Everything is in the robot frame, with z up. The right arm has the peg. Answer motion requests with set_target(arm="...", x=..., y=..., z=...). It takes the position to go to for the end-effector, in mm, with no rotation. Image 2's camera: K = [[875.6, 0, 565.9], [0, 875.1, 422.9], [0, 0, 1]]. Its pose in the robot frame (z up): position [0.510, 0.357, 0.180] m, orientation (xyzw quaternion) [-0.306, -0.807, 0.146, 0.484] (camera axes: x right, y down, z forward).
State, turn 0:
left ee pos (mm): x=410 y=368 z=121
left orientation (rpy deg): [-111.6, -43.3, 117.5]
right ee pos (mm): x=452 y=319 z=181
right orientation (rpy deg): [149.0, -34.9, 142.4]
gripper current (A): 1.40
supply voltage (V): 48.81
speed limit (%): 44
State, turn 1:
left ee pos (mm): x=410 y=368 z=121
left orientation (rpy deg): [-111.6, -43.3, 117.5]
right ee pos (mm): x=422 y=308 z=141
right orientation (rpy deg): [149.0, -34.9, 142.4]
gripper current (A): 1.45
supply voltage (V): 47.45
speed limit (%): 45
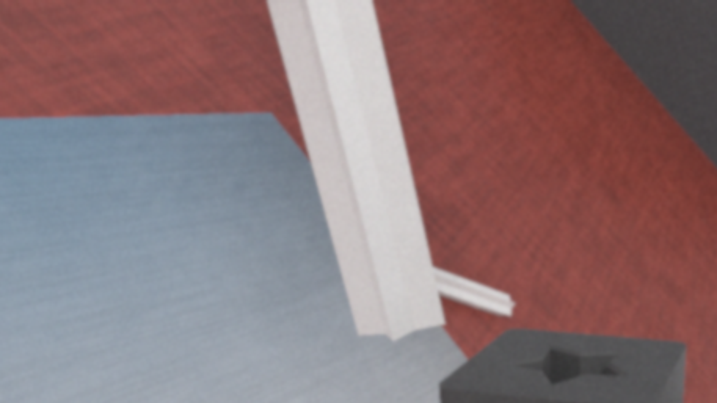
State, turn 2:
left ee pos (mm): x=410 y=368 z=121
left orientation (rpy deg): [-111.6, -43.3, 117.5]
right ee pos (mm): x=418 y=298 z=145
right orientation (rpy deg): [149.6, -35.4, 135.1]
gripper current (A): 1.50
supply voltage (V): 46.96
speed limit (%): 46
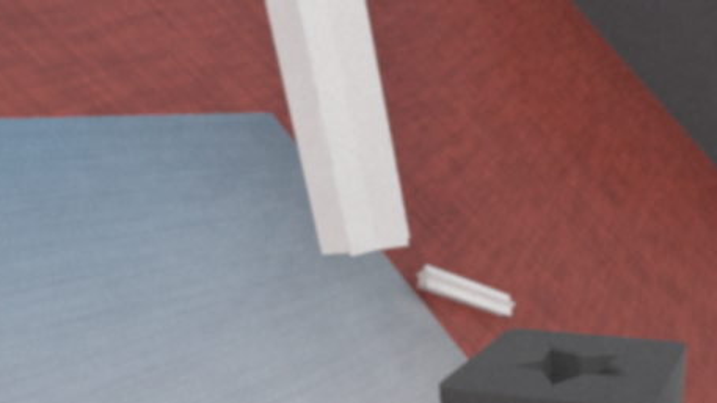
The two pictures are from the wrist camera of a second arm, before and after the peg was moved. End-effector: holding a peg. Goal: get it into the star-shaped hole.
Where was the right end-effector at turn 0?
x=452 y=319 z=181

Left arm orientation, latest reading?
[-111.6, -43.3, 117.5]

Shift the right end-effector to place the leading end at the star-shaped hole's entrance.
set_target(arm="right", x=419, y=325, z=157)

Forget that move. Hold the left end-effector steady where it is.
set_target(arm="left", x=410, y=368, z=121)
